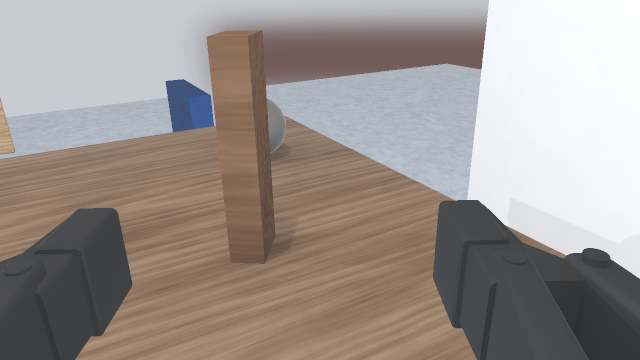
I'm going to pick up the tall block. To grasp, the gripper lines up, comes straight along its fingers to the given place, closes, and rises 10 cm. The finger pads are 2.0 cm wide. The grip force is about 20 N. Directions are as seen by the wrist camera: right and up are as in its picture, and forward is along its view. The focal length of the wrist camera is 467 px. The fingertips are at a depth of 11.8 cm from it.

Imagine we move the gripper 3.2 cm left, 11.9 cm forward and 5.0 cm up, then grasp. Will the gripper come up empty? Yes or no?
Yes

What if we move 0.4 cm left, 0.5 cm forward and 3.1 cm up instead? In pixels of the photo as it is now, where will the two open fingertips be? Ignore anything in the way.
(118, 128) and (414, 121)

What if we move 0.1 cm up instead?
(126, 243) and (435, 236)

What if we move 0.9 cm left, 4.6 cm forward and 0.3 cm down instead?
(155, 236) and (377, 231)

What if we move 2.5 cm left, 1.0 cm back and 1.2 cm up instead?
(0, 202) and (339, 195)

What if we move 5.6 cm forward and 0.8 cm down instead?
(188, 247) and (398, 242)

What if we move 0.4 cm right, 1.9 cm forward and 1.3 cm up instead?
(165, 194) and (431, 188)

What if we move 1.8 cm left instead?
(56, 248) and (365, 242)
